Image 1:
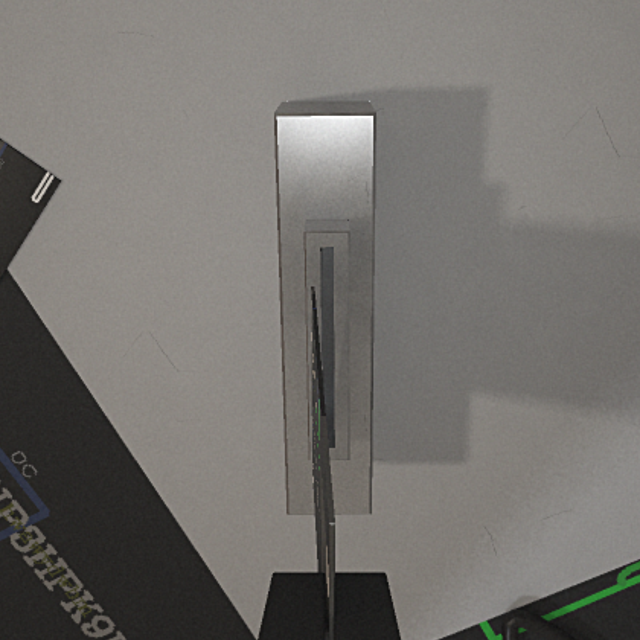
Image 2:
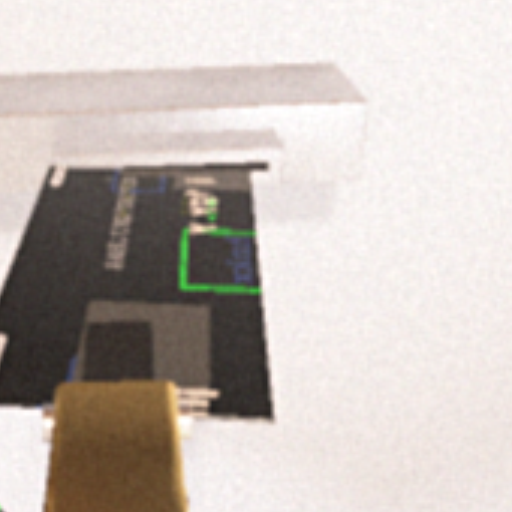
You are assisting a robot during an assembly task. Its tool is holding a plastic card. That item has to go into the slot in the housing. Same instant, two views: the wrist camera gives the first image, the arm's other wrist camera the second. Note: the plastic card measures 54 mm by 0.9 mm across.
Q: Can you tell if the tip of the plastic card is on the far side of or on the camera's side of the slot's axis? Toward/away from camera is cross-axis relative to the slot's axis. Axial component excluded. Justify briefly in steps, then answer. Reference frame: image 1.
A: Image 1: tip at x=313, y=383, slot at x=328, y=352
Image 2: tip at x=148, y=169, slot at x=167, y=170
Let g be the gap along the axis, d the offset away from image 1's camera, and s the offset to the right in image 1
s ≈ -3.6 mm
In image 1 it looks 7.8 mm out along the axis: 0.37 g + 0.93 d + 0.02 s = 7.8
In image 2 it looks -0.9 mm out along the axis: 0.43 g - 0.16 d + 0.89 s = -0.9
Solving: g = 7.4 mm, d = 5.5 mm
=> Far side
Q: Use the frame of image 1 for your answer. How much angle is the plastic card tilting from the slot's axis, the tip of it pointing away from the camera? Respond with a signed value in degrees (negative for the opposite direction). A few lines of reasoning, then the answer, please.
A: Tip at x=313, y=383
50 mm back along its center line: x=321, y=509
If it were straight, that would be at x=308, y=484
The difference has a component of 26.1 px away from the camera
At about 4.34 px/mm, that's 26.1 / 4.34 = 6.0 mm
Its tail end leans asin(6.0 / 50) = 7° that way, so its tip points towards the camera
=> -7
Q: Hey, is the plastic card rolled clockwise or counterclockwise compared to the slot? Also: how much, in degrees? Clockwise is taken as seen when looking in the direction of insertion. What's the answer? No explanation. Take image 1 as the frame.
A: Clockwise, 1°
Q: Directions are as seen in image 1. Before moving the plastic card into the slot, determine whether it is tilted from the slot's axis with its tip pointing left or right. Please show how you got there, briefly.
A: Tip at x=313, y=383
50 mm back along its center line: x=321, y=509
If it were straight, that would be at x=308, y=484
The difference has a component of 13.7 px right
At about 5.01 px/mm, that's 13.7 / 5.01 = 2.7 mm
Its tail end leans asin(2.7 / 50) = 3° that way, so its tip points left
=> Left
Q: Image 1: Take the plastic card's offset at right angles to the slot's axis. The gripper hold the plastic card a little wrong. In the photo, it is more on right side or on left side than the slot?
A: Left side
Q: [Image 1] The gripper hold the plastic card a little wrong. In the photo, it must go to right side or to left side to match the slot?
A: Right side
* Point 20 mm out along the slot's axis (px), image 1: x=327, y=383
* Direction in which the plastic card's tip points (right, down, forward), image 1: [-0.05, -0.47, 0.88]
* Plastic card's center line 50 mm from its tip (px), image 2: x=131, y=283
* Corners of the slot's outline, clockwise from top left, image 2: x=66, y=168, x=269, y=161, x=269, y=171, x=66, y=179
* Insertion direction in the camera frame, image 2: [-0.02, -0.37, 0.93]
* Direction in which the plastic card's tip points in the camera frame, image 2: [0.11, -0.42, 0.90]
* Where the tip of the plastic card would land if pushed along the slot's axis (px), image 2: x=147, y=158
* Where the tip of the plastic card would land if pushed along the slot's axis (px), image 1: x=313, y=372
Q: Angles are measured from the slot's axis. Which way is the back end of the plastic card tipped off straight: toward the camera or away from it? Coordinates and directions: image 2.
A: The back end is tipped away from the camera.
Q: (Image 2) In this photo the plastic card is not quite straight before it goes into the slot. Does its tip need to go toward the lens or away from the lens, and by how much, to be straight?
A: Away from the lens, 2°
